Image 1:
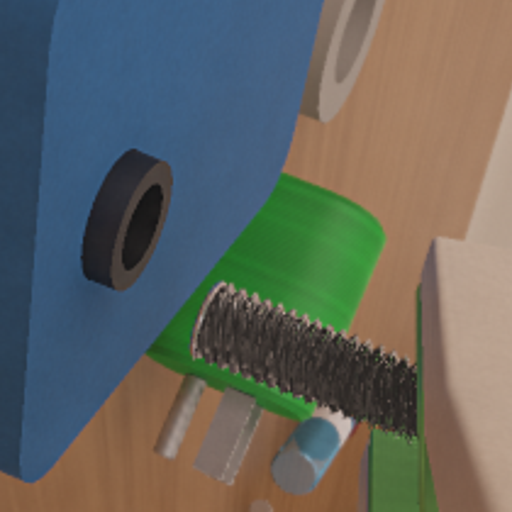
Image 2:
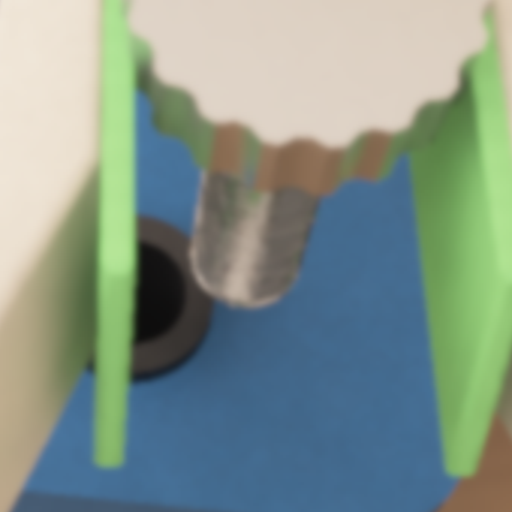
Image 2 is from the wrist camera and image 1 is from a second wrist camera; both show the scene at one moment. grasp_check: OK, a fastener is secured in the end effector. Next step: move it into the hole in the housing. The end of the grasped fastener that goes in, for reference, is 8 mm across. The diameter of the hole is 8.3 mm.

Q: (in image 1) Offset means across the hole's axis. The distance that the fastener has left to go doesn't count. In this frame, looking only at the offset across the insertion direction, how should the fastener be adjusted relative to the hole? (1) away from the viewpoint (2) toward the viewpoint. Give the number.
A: 2
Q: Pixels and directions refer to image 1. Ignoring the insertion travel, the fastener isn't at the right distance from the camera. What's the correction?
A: Bring it closer to the camera.
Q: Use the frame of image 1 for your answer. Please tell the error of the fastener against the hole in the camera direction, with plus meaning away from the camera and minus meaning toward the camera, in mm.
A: +5.5 mm
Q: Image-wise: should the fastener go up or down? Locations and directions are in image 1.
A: Up
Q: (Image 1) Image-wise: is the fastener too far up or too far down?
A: Too far down
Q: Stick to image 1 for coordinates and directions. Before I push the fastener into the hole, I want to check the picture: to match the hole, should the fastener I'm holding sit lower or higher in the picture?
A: higher
